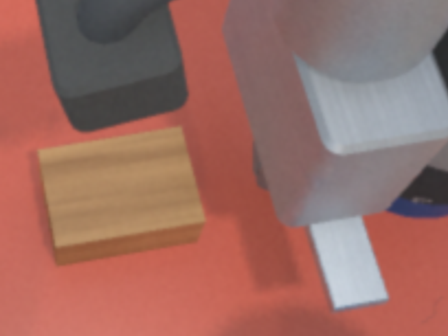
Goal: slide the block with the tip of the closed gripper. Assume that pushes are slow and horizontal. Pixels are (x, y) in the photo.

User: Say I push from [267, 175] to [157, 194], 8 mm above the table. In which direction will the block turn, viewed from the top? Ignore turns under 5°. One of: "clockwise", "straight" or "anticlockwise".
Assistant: straight
